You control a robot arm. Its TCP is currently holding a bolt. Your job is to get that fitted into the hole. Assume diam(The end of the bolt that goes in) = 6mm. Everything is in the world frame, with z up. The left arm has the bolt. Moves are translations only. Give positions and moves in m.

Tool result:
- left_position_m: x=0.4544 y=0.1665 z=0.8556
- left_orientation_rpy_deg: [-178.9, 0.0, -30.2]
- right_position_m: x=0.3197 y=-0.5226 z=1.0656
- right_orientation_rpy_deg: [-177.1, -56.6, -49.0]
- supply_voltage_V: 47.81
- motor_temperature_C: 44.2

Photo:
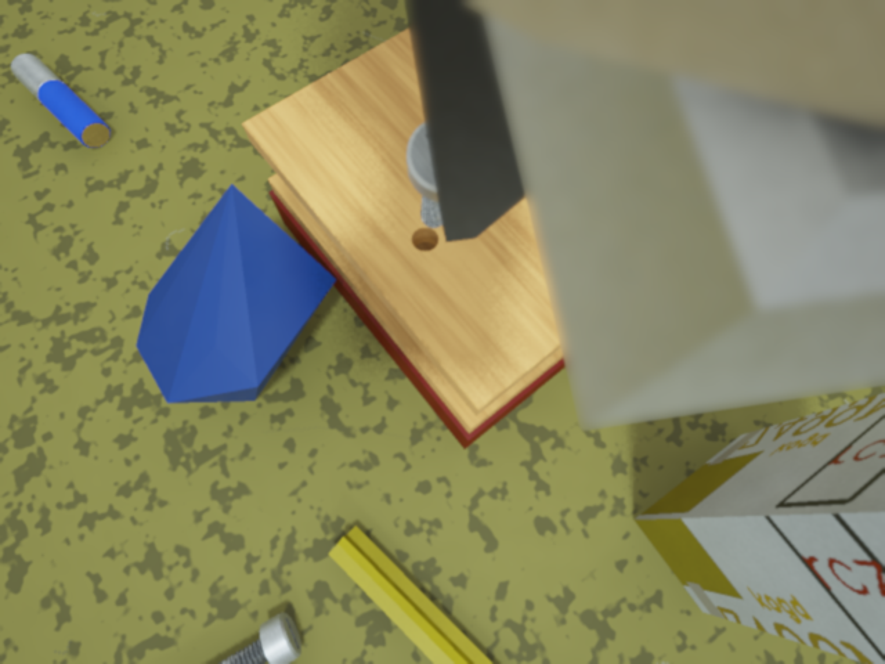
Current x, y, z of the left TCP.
x=0.4544 y=0.1665 z=0.8556

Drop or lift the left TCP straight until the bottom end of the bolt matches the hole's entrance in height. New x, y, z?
x=0.4544 y=0.1665 z=0.8461
